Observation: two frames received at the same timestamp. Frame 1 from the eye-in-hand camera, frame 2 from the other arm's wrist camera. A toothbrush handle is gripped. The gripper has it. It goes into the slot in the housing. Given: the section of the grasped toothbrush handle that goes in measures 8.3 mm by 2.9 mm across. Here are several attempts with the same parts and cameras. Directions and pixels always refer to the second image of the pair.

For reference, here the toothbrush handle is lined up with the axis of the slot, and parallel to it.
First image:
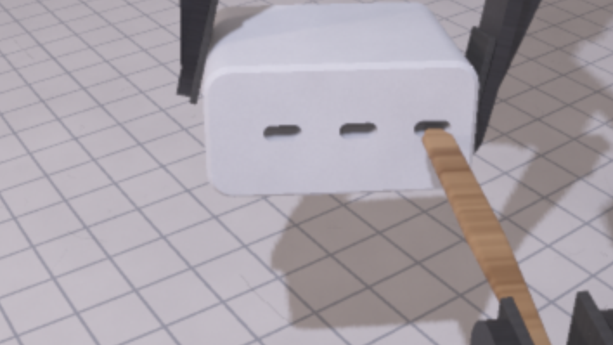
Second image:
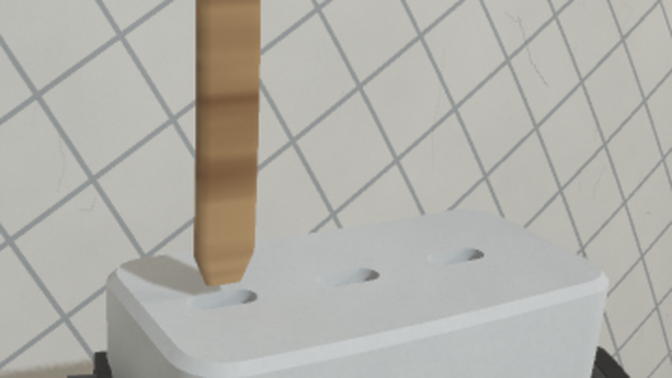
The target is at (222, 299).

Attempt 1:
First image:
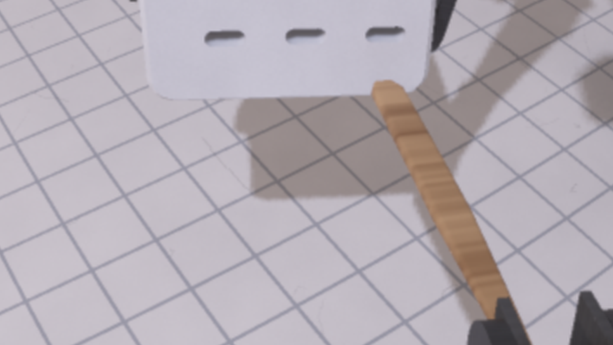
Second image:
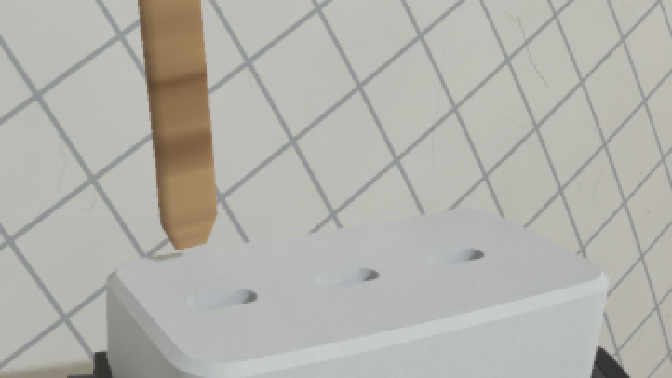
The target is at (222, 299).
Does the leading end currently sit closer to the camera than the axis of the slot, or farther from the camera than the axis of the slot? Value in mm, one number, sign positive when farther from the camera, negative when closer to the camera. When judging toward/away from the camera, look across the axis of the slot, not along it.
+10.8

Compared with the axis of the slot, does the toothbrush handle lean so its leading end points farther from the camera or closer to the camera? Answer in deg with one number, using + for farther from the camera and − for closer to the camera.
+6

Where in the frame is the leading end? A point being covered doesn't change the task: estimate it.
(191, 244)

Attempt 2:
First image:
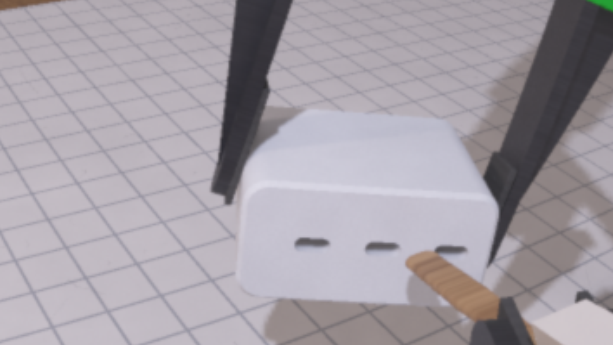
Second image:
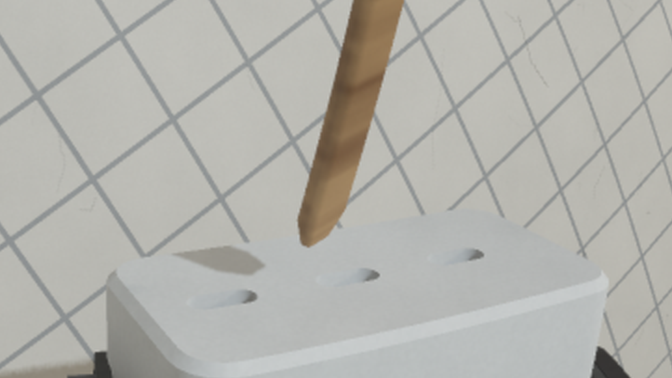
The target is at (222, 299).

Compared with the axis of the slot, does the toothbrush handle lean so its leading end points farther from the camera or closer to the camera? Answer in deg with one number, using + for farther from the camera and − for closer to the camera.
+19

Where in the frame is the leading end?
(314, 237)

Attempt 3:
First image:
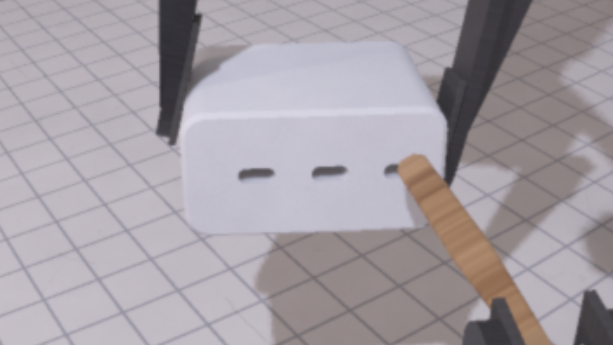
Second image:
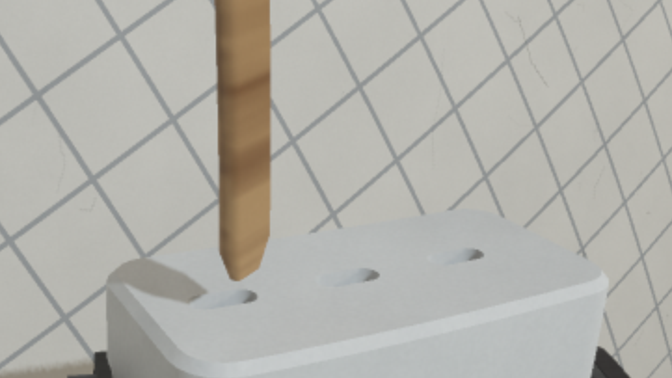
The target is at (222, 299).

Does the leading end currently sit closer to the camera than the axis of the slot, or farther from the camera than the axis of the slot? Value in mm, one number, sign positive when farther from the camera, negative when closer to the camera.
-5.7

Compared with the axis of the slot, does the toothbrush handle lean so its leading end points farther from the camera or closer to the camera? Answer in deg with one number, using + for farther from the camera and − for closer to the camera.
+6

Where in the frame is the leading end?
(244, 272)
